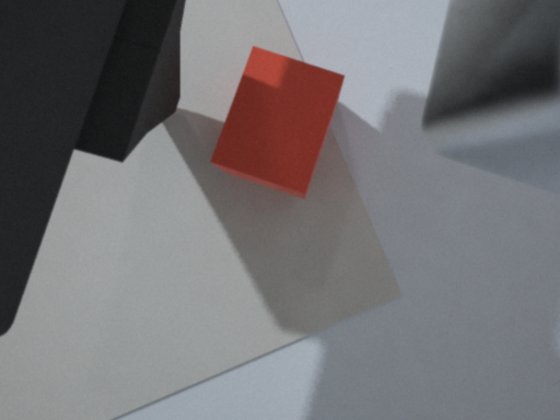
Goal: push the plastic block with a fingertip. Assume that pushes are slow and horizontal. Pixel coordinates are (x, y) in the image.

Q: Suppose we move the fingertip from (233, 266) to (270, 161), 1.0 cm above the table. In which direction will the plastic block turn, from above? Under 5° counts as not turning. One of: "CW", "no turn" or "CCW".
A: no turn
